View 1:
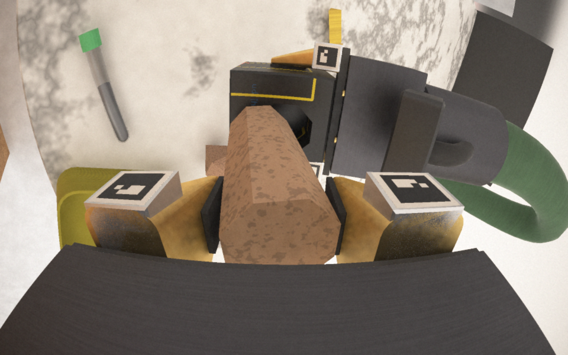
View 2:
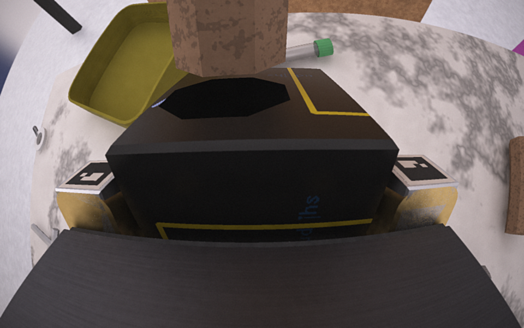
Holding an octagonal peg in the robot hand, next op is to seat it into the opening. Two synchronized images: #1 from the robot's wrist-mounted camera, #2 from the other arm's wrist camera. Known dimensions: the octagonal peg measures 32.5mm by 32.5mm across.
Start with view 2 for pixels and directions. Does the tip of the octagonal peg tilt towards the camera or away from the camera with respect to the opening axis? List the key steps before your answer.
If it were straight, the octagonal peg would be seen about 82° from end-on
It's seen about 73° from end-on
Its rear end leans 82 - 73 = 9° towards the camera, so its tip points away from the camera
Answer: away

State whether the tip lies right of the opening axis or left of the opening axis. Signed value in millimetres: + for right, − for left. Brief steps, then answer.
Tip at x=230, y=56, opening at x=225, y=92
Gap along the axis ≈ 7.8 mm
Pushed straight in, it lands at x=232, y=79
Its miss has a component of 8.2 px right
Scale that way ≈ 3.35 px/mm
Offset = 8.2 / 3.35 = 2.4 mm
Answer: 2.4

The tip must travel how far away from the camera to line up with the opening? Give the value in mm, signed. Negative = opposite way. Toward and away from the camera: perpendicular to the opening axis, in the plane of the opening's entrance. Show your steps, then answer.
View 2: tip at x=230, y=56, opening at x=225, y=92
View 1: tip at x=259, y=132, opening at x=284, y=130
Let g be the gap along the axis, d the offset away from view 2's camera, and s the offset to the right in view 2
s ≈ 2.4 mm
In view 2 it looks 11.7 mm out along the axis: 0.96 g + 0.29 d - 0.01 s = 11.7
In view 1 it looks -14.6 mm across the axis (right is positive): -1.0 d - 0.07 s = -14.6
Solving: g = 7.9 mm, d = 14.4 mm
Answer: -14.4
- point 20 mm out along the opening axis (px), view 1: x=283, y=143
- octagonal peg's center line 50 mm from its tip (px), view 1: x=267, y=175
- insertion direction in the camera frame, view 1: [0.01, -0.52, 0.85]
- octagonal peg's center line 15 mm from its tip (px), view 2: x=228, y=10
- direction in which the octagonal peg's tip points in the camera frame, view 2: [-0.01, 0.71, 0.70]
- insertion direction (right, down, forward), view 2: [0.02, 0.82, 0.58]
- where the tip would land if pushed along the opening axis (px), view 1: x=260, y=128

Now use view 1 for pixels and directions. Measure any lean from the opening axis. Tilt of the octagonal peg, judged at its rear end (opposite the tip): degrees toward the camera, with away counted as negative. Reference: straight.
2°
